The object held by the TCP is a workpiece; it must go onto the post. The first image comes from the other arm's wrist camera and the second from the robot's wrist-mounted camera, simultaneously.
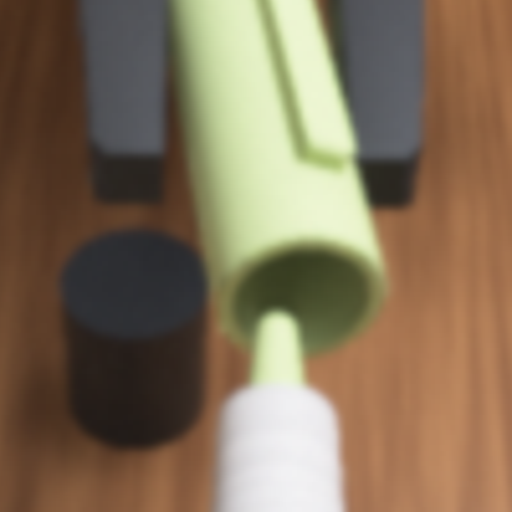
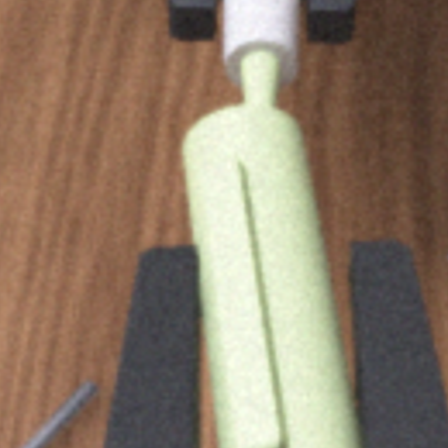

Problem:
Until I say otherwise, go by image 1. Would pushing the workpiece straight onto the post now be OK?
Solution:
Not yet. Tilt the workpiece's rear end 8 degrees to the right and 2 degrees toward the viewer, pivoting on its leading end. Move the workpiece 1.9 mm to the left. Then slide it straight on.

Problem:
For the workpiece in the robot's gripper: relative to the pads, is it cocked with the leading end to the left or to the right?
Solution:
Right
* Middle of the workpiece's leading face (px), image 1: (301, 301)
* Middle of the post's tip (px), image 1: (276, 328)
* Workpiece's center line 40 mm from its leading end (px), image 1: (236, 17)
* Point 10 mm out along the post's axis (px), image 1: (276, 238)
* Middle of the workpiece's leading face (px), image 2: (242, 143)
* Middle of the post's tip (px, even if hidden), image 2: (260, 126)
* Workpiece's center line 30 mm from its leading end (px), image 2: (280, 381)
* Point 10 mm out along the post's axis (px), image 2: (259, 194)
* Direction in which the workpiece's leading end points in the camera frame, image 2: [-0.13, -0.86, 0.50]
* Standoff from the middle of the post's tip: 2.8 mm
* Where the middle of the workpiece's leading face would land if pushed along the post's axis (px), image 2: (243, 125)
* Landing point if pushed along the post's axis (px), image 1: (301, 327)

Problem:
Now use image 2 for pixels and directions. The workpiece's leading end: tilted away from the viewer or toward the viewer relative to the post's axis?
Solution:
Toward

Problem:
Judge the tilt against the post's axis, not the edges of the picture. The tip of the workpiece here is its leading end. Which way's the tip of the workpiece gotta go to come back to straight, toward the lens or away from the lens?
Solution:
Away
